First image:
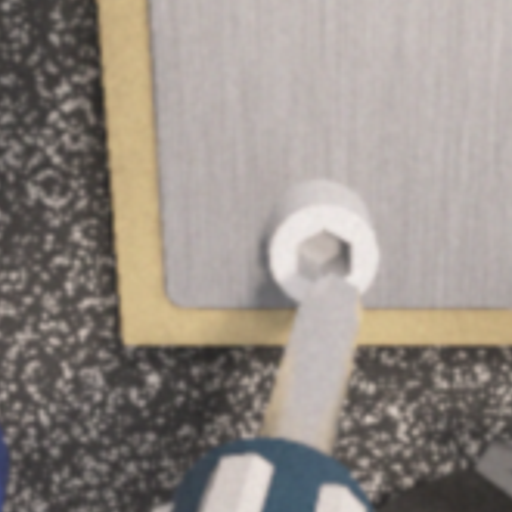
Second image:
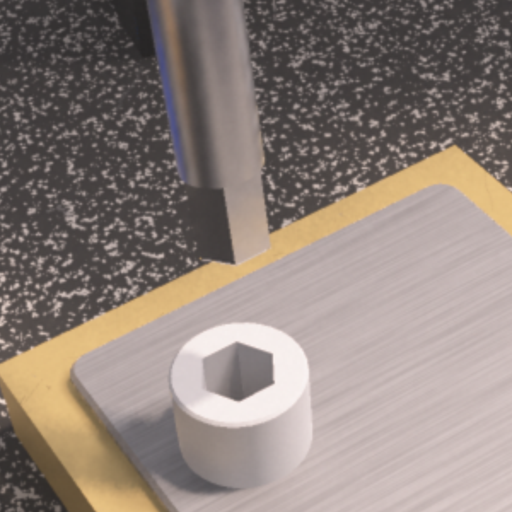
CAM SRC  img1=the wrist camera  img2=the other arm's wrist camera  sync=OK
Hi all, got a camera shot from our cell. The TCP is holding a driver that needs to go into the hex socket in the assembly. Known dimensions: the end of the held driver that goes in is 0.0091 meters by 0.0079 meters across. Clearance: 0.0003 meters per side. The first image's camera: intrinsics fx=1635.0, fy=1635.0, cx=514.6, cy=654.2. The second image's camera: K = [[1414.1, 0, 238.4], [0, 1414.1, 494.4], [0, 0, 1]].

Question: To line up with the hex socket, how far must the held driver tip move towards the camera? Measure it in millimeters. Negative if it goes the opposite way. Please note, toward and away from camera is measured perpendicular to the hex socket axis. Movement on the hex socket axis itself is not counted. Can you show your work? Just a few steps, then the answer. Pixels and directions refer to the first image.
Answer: The first image: leading end at (333,301), hex socket at (324,259)
The second image: leading end at (233,245), hex socket at (237,371)
Let g be the gap along the axis, d the offset away from the first image's camera, and s the offset to the right in the first image
s ≈ 0.4 mm
In the first image it looks 6.1 mm out along the axis: 0.37 g + 0.93 d = 6.1
In the second image it looks 13.6 mm out along the axis: 0.68 g - 0.42 d - 0.6 s = 13.6
Solving: g = 19.6 mm, d = -1.2 mm
So: -1.2

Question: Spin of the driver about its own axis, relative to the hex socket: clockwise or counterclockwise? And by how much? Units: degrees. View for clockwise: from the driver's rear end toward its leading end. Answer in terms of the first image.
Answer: counterclockwise, 4 degrees

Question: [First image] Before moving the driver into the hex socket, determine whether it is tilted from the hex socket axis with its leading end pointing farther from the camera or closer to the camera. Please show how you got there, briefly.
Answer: Leading end at (333,301)
50 mm back along its center line: (294,449)
If it were straight, that would be at (359,464)
The difference has a component of 21.6 px closer to the camera
At about 7.4 px/mm, that's 21.6 / 7.4 = 2.9 mm
Its rear end leans asin(2.9 / 50) = 3° that way, so its leading end points farther from the camera
So: farther

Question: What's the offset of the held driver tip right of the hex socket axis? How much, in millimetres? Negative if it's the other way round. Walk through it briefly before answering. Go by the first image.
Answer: Leading end at (333,301), hex socket at (324,259)
Gap along the axis ≈ 19.7 mm
Pushed straight in, it lands at (326,251)
Its miss has a component of 2.7 px right
Scale that way ≈ 6.45 px/mm
Offset = 2.7 / 6.45 = 0.4 mm
So: 0.4
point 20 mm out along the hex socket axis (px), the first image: (332,310)
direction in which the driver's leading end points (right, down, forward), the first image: [0.00, -0.54, 0.84]
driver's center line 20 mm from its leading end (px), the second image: (206,76)
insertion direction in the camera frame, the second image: [0.08, 0.61, 0.79]
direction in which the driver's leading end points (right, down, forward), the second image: [0.13, 0.72, 0.68]
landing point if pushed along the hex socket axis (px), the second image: (247,368)
